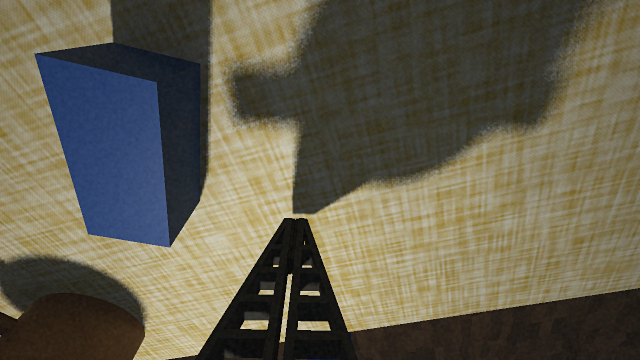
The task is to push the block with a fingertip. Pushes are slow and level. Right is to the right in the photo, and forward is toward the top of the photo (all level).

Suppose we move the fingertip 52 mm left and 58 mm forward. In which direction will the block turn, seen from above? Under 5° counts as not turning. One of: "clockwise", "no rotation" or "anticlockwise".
anticlockwise
